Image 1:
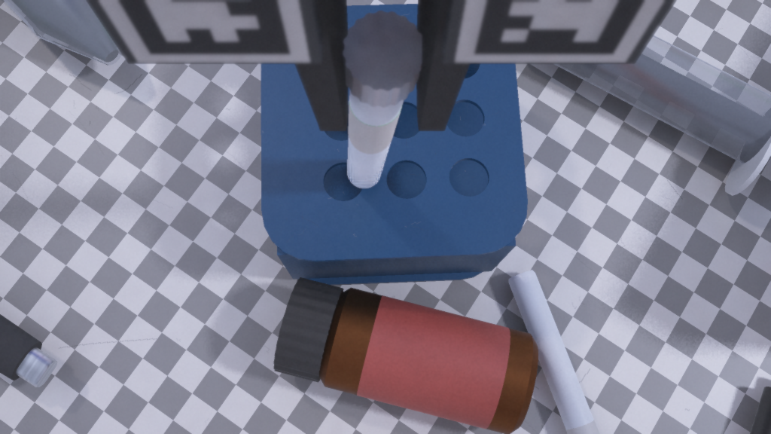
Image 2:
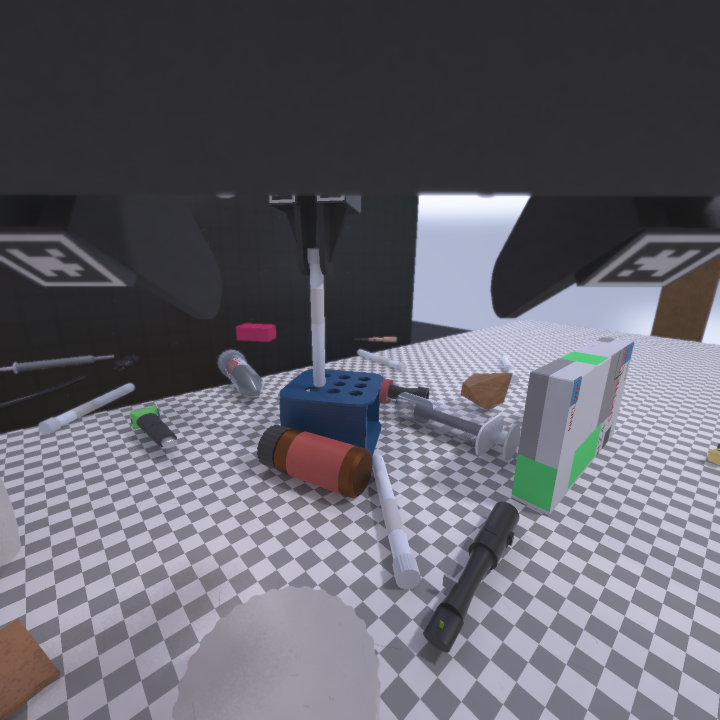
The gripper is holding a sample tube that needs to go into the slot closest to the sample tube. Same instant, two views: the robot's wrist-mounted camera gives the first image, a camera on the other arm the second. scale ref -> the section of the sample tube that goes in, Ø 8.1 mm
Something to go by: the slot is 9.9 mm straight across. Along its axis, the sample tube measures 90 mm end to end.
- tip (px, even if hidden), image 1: x=364, y=172
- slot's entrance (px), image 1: x=343, y=181
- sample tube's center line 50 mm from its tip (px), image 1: x=371, y=124
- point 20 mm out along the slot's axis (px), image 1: x=340, y=156
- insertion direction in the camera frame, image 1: [-0.02, 0.23, 0.97]
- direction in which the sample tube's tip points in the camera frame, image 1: [-0.06, 0.11, 0.99]
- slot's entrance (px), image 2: x=311, y=389
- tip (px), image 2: x=319, y=384
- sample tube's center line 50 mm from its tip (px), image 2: x=317, y=313
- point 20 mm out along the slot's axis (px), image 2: x=311, y=361
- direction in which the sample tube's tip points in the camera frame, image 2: [-0.02, 0.92, 0.39]
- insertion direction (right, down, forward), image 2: [-0.02, 0.96, 0.27]
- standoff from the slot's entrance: 3.6 mm
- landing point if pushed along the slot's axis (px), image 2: x=319, y=389
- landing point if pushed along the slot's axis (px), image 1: x=364, y=176
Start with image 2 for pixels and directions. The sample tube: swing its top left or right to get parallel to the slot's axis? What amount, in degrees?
right, 0.7 deg
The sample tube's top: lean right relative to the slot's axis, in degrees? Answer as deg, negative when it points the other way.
-0.7
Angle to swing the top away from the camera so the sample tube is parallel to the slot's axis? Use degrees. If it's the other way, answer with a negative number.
7.6
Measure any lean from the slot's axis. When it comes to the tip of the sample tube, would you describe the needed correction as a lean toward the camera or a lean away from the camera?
Toward
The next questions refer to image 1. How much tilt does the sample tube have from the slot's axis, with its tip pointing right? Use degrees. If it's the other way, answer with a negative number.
-1.5
